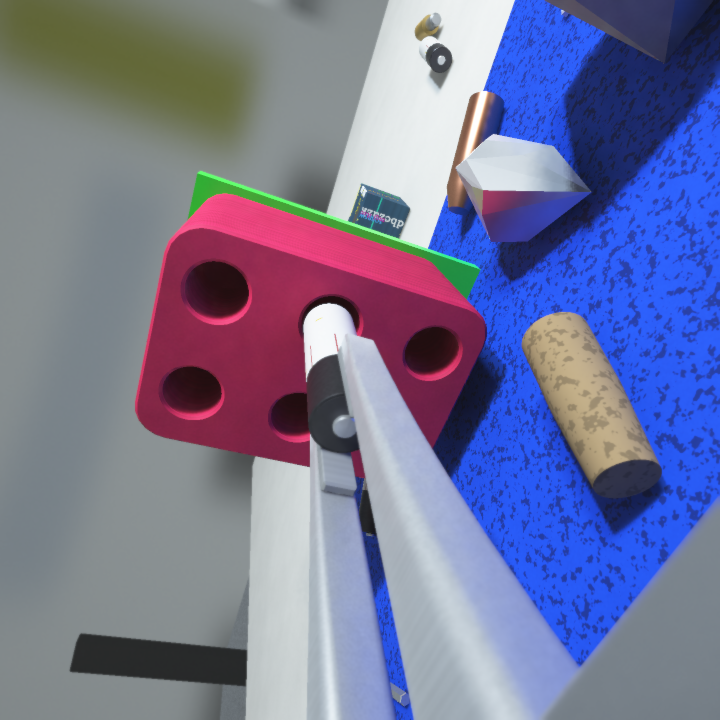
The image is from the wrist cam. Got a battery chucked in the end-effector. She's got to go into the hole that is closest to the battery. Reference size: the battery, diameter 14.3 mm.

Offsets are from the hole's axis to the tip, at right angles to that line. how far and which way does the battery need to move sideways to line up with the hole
0.8 mm right
